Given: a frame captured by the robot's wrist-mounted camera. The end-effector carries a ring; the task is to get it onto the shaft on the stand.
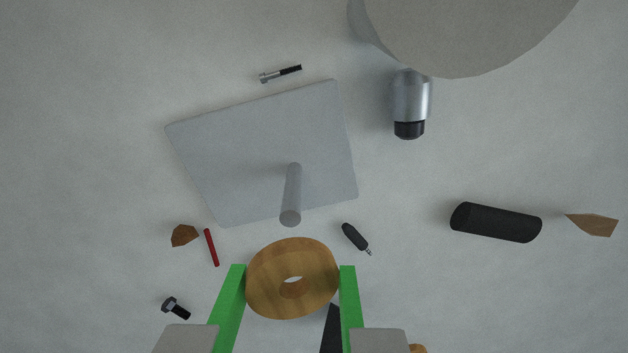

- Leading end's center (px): (291, 271)
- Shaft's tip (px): (290, 218)
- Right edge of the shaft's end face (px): (301, 219)
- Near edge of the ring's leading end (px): (294, 236)
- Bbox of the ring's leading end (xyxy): [245, 236, 334, 302]
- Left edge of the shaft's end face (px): (279, 218)
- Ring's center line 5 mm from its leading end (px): (293, 281)
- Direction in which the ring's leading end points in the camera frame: [-0.22, -0.43, 0.88]
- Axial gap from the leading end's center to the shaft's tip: 29 mm
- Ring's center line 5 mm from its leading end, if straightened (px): (291, 282)
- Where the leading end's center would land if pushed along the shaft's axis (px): (294, 225)
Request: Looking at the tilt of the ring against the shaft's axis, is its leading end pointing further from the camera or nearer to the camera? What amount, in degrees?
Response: Further, 3°
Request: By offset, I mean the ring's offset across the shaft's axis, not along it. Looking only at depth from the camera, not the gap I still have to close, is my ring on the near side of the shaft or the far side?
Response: It's on the far side.
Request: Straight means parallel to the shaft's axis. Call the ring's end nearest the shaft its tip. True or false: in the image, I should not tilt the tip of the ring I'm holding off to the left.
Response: True
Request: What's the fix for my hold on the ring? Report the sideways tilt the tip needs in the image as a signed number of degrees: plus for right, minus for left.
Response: 11°
